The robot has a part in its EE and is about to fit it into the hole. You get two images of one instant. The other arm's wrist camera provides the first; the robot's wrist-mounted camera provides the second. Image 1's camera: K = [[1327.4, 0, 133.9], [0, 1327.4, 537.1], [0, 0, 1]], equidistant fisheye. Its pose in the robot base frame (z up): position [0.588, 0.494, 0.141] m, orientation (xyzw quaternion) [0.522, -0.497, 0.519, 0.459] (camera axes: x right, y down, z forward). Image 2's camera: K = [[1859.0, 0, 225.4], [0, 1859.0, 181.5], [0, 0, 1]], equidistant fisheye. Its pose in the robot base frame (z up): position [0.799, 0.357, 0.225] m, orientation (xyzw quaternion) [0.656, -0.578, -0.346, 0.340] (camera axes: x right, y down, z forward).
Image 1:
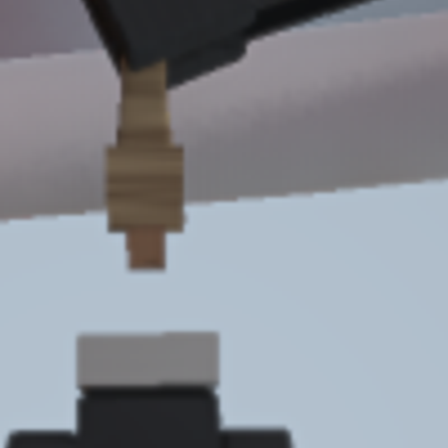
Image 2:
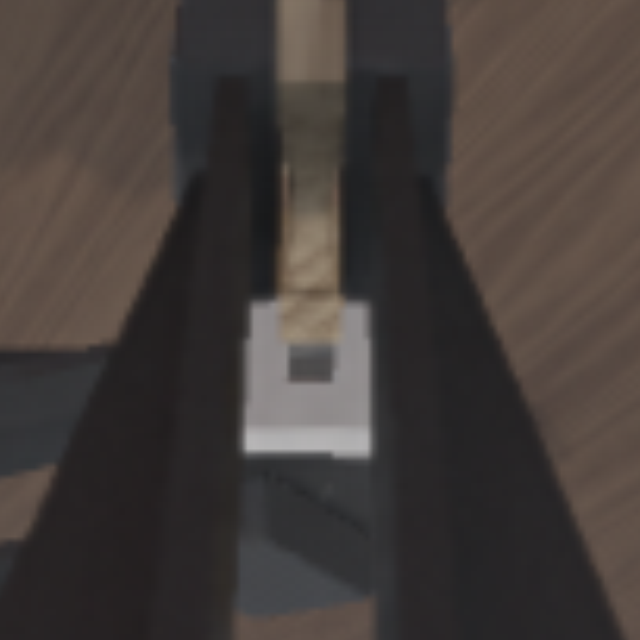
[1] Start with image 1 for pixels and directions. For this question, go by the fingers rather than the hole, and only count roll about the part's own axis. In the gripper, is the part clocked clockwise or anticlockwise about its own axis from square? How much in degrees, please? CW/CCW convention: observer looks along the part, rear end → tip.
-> Can't tell exactly from this view: somewhere between 16 degrees clockwise and 17 degrees anticlockwise. A closer look or another angle would help.

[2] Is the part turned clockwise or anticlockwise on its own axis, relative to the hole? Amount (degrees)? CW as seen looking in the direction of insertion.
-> Can't tell exactly from this view: probably between 5 degrees clockwise and 28 degrees anticlockwise. A closer look or another angle would help.

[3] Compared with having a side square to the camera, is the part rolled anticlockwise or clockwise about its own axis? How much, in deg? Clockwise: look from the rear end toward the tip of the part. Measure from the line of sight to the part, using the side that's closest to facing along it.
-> Hard to tell from this view: probably between 11 degrees clockwise and 43 degrees anticlockwise. A closer look or another angle would help.

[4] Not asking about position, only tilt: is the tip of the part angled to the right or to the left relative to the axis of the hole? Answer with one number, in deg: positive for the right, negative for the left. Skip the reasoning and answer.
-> 0

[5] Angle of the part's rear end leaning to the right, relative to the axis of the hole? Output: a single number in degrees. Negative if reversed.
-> 0

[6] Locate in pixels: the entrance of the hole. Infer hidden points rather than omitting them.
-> [147, 340]

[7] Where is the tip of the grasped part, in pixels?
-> [146, 268]

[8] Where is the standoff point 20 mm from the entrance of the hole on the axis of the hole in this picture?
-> [144, 178]

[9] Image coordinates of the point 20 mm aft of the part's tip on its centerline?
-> [144, 110]

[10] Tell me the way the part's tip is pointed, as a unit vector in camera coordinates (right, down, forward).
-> [0.01, 1.00, 0.04]

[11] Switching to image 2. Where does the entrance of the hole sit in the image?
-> [311, 359]

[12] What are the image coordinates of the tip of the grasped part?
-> [311, 322]

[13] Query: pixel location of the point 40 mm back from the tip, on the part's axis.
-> [312, 106]

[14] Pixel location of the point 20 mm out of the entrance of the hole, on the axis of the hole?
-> [312, 269]

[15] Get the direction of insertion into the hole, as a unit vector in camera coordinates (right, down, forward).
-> [0.03, 0.51, 0.86]

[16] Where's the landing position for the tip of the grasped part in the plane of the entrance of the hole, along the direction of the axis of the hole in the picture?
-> [310, 359]

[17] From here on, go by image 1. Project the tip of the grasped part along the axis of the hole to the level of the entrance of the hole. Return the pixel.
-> [147, 340]
